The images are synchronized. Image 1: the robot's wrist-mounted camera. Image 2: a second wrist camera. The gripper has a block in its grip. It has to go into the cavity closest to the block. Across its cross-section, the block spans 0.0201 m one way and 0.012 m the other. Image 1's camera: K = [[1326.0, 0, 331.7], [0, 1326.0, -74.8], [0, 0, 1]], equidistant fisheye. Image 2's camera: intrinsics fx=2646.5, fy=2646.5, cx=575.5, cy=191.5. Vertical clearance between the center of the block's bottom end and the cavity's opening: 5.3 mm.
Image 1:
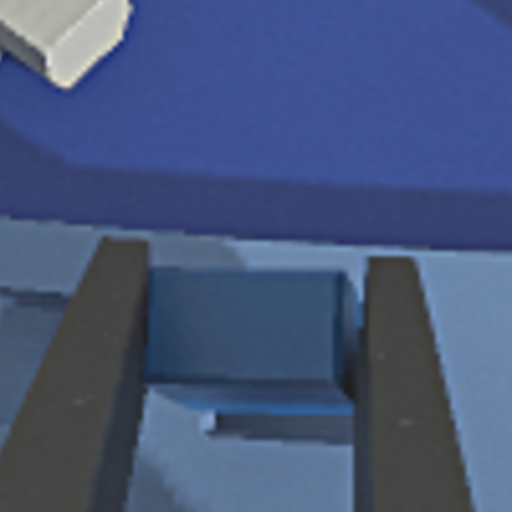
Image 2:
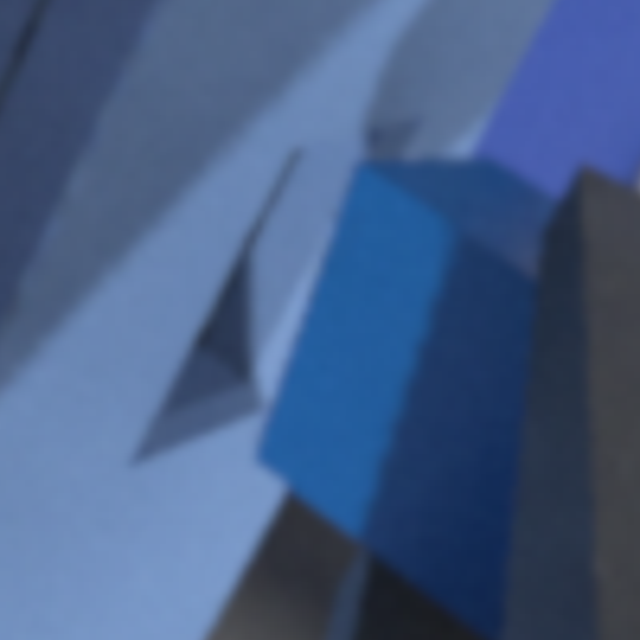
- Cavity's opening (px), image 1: [305, 380]
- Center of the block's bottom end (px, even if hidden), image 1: [280, 363]
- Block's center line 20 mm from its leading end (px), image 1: [248, 333]
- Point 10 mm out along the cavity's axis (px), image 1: [308, 350]
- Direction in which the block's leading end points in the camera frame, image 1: [0.13, 0.46, 0.88]
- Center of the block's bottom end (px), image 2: [362, 299]
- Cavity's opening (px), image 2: [278, 289]
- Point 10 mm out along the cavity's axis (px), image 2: [399, 384]
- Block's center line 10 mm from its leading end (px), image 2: [477, 379]
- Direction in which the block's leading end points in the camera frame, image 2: [-0.72, -0.45, 0.53]
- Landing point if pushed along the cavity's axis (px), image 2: [299, 250]
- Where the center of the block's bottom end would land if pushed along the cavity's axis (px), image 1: [279, 379]
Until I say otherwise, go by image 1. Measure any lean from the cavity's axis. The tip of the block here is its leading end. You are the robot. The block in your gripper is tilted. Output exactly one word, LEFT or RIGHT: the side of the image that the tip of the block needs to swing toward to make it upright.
LEFT
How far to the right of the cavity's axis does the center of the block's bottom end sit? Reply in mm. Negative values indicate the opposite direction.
-3.0
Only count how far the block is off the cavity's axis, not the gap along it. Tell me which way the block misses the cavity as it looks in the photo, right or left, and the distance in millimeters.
Left, 3.0 millimeters
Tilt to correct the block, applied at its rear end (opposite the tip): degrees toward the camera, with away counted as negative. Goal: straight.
-13°
